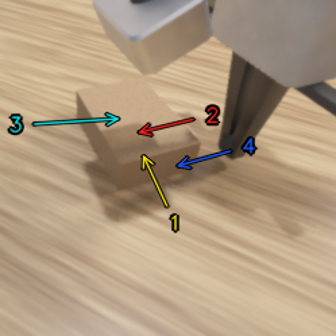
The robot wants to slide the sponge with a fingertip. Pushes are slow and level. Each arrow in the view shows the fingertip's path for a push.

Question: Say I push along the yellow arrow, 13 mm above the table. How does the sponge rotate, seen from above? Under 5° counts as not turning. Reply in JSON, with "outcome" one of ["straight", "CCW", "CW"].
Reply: {"outcome": "straight"}
